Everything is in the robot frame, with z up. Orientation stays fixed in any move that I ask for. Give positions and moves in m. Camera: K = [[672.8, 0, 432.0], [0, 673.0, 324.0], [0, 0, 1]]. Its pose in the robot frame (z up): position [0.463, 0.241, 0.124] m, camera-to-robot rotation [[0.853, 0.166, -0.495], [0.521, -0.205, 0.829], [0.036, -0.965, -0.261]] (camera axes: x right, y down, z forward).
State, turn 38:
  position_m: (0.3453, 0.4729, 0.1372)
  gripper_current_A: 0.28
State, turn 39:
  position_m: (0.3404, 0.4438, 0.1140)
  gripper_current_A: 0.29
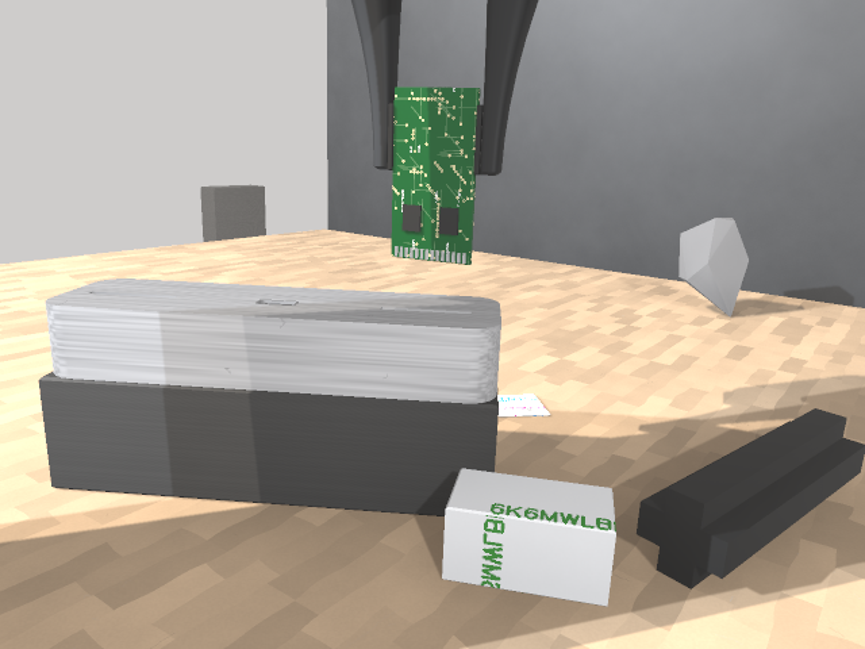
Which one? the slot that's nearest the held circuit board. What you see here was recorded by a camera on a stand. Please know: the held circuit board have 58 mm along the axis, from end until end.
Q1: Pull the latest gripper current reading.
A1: 0.29 A

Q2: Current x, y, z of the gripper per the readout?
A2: (0.3404, 0.4438, 0.1140)

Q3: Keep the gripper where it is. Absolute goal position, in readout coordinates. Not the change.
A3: (0.3404, 0.4438, 0.1140)

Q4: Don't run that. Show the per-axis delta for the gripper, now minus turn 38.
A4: (-0.0049, -0.0291, -0.0232)
